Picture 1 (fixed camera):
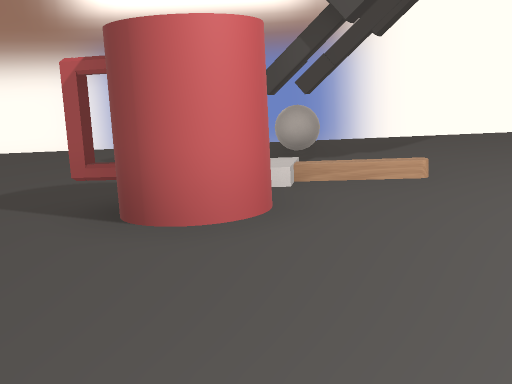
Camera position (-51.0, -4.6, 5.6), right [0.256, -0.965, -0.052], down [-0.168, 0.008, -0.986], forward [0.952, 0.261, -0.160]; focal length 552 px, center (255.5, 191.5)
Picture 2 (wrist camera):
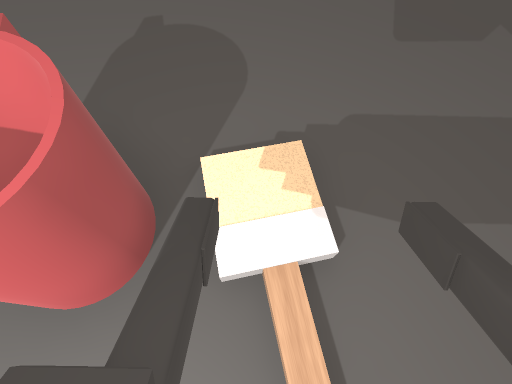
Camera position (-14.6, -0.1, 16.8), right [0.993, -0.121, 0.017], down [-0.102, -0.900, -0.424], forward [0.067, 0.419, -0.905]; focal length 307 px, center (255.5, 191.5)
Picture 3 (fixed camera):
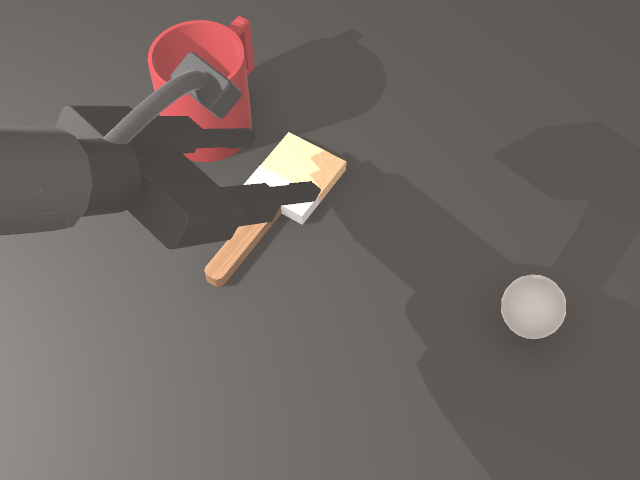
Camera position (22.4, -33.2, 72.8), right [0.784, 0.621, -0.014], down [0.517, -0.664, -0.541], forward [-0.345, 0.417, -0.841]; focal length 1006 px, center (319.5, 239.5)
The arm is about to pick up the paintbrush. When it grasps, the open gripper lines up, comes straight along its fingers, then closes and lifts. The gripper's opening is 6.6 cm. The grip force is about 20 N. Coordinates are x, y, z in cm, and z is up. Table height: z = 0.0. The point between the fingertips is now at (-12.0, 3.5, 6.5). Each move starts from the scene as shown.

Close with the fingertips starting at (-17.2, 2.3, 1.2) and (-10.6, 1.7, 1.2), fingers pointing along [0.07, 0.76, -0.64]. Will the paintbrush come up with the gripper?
Yes

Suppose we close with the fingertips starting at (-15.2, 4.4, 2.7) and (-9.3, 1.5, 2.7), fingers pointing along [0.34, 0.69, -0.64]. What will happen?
The fingers miss it, and close on air.

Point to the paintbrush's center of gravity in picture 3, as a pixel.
(278, 197)

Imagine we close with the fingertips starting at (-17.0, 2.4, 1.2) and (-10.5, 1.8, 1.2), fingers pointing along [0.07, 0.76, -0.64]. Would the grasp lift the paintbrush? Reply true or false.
true

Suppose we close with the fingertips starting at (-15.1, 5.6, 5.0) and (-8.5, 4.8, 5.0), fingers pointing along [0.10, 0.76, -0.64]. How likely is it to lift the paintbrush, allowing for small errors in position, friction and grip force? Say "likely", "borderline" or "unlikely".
unlikely

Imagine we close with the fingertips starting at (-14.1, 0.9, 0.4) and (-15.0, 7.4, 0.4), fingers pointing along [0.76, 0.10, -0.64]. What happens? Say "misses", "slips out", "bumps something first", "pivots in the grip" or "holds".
bumps something first

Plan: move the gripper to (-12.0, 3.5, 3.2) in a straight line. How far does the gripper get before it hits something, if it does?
All the way
